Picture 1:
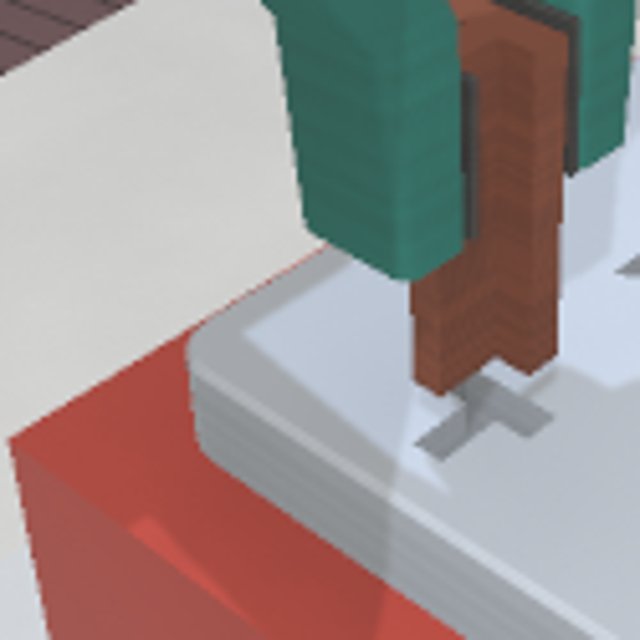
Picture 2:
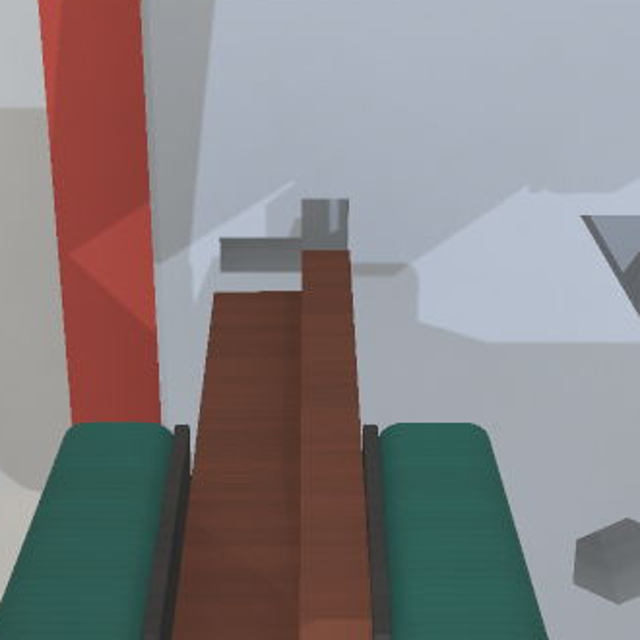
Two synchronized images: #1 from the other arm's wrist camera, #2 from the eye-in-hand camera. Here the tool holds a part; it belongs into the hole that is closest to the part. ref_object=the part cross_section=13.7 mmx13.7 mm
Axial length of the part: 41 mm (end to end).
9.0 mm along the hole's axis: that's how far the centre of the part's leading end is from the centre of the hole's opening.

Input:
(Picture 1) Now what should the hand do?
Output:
It's lined up and straight, so guide it straight in.
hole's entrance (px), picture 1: (469, 420)
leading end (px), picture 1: (469, 359)
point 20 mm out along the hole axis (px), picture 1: (468, 280)
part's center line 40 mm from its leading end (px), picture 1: (468, 42)
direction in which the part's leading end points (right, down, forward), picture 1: [-0.02, 0.84, 0.54]
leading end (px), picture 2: (281, 308)
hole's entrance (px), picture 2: (284, 254)
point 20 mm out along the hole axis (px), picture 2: (278, 385)
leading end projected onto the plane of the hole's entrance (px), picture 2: (284, 255)
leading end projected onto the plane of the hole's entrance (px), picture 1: (470, 420)
